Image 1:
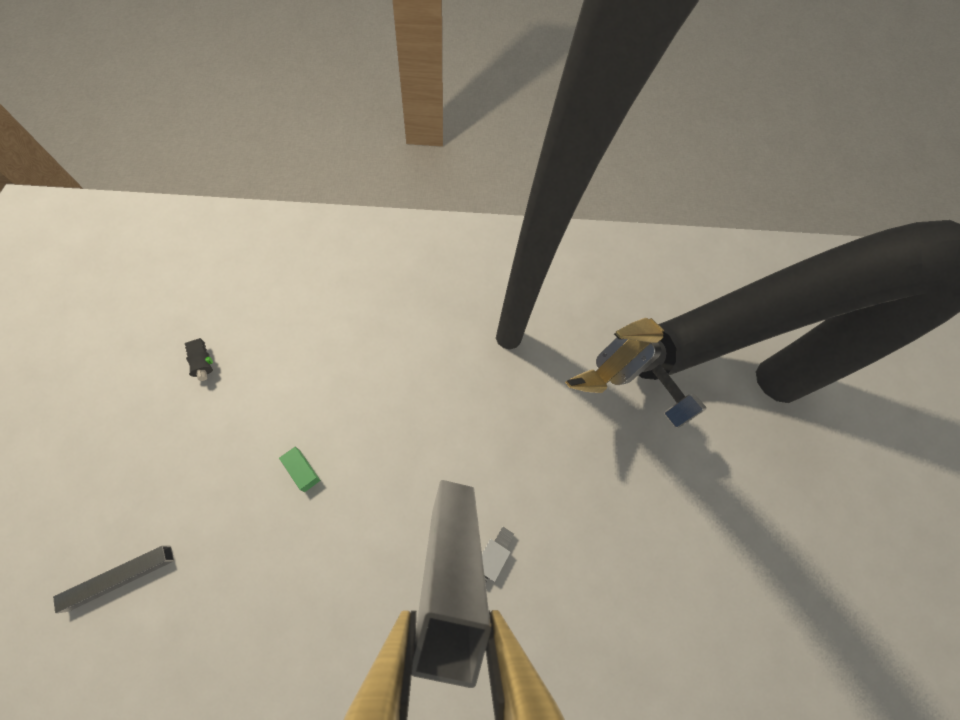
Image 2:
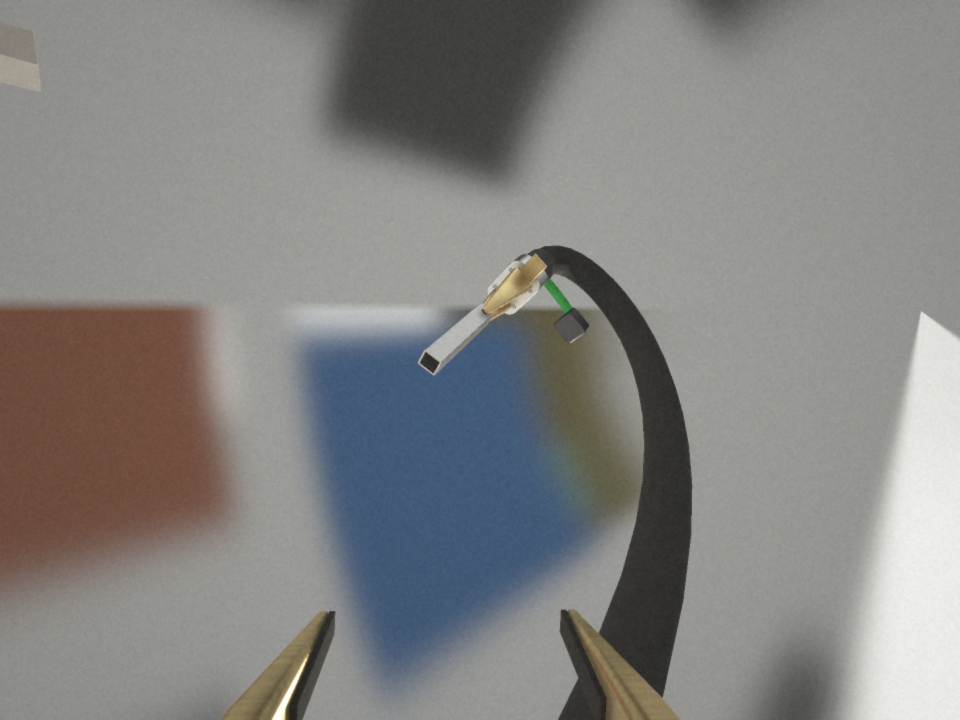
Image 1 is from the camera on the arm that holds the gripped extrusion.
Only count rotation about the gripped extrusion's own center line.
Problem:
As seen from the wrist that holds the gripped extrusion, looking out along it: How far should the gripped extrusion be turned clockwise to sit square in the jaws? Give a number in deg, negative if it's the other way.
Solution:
-11.8

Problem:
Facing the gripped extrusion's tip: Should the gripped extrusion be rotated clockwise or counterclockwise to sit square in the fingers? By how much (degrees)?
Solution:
11.8 degrees clockwise

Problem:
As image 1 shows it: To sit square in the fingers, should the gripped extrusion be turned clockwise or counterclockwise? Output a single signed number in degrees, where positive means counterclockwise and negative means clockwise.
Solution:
11.8
